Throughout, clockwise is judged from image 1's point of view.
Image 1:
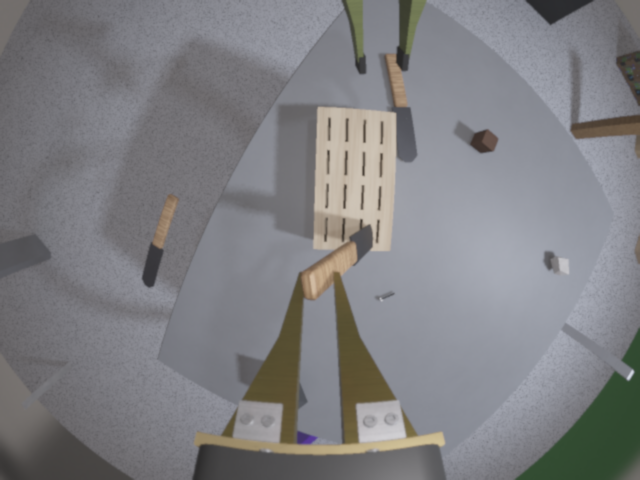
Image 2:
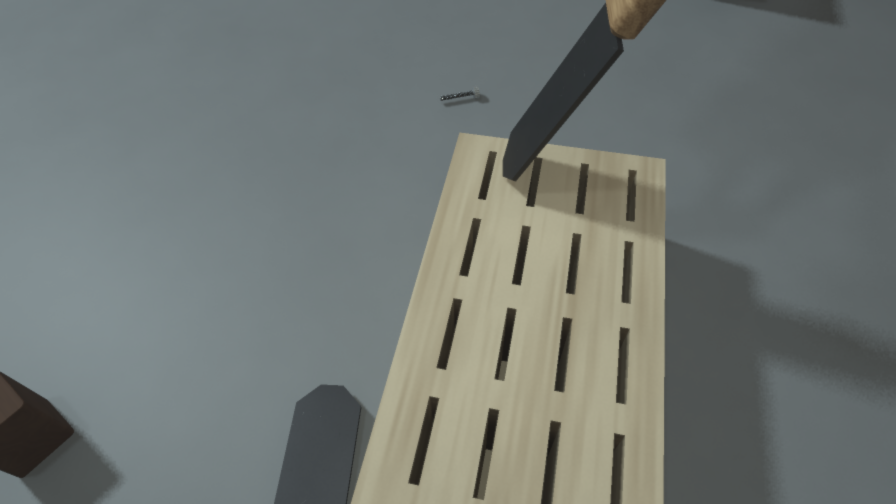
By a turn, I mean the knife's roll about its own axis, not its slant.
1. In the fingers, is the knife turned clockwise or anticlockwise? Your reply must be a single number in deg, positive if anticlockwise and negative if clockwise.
8
